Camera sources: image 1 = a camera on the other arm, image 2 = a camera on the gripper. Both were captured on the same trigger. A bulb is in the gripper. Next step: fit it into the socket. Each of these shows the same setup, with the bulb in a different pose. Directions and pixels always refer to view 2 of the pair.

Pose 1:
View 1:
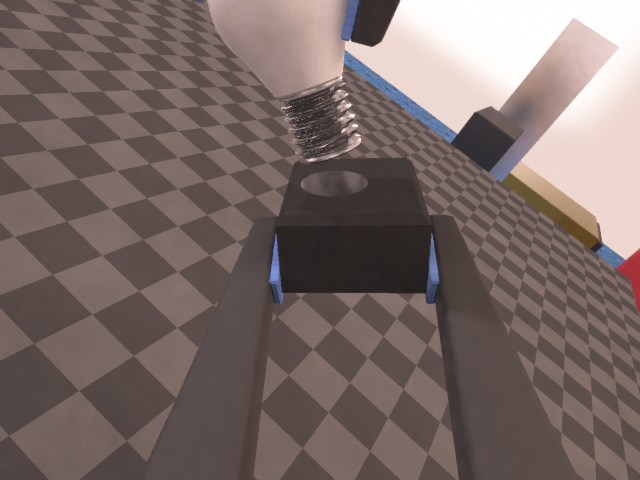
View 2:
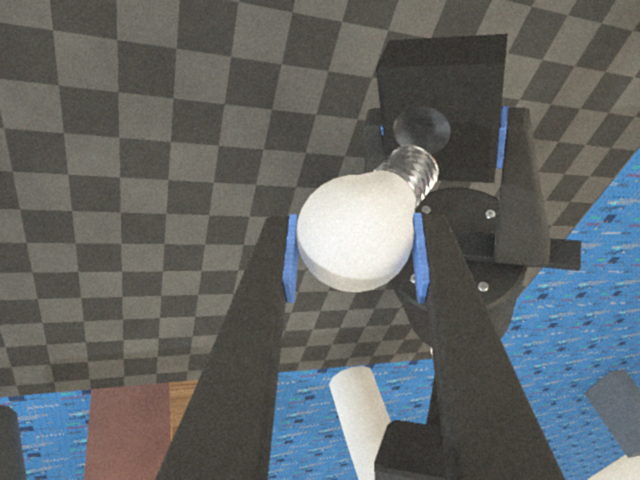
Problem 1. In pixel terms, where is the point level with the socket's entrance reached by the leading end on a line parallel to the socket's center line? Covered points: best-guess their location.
x=420, y=147

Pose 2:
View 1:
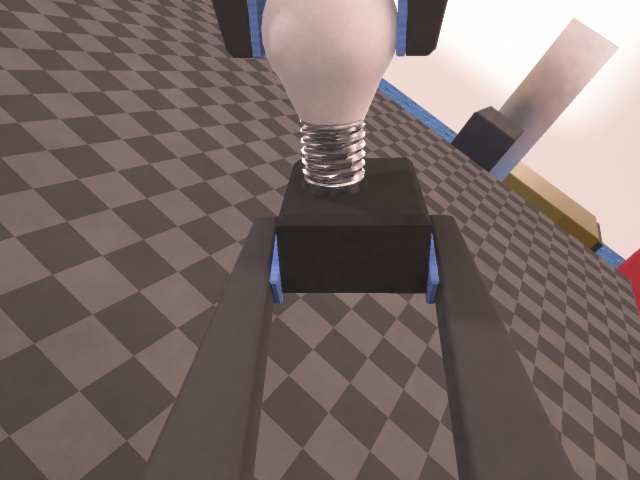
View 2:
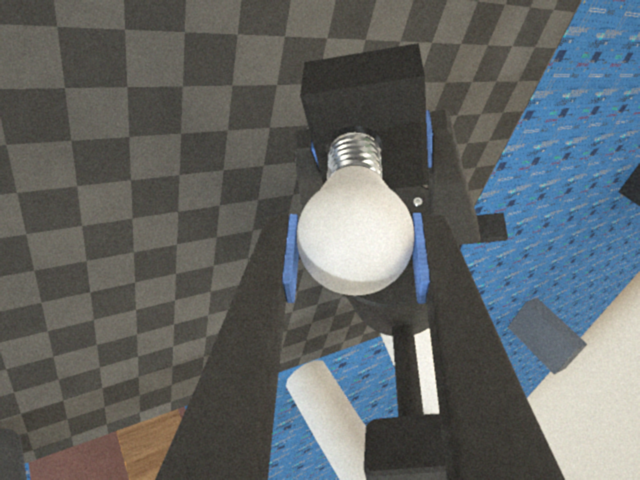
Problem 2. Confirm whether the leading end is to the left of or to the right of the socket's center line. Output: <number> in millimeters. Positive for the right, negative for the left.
0.0
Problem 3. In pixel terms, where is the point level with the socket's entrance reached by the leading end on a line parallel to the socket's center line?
x=354, y=149
